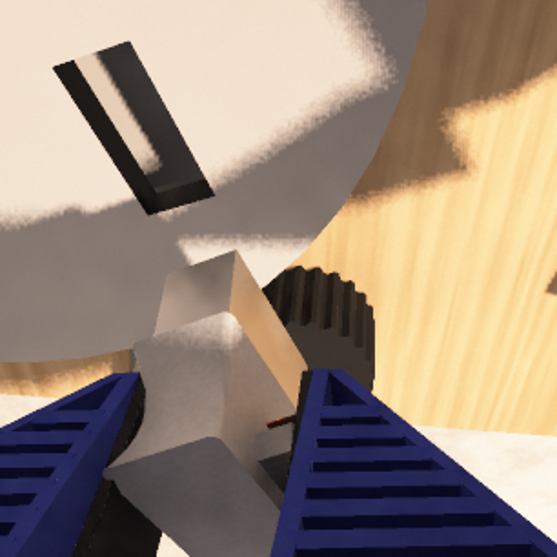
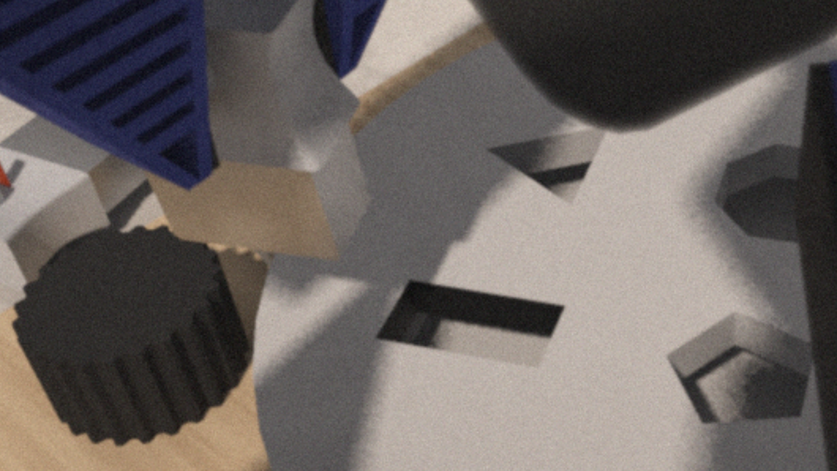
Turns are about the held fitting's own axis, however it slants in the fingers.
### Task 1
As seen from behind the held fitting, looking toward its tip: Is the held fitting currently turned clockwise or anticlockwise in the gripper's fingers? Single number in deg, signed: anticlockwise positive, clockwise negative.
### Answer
+18
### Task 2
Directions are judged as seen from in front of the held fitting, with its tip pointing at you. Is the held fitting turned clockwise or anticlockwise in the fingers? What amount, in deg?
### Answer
18° clockwise
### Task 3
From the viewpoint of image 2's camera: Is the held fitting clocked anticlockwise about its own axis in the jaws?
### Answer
yes
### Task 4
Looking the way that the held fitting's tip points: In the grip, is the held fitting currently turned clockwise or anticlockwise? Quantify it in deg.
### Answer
18° anticlockwise
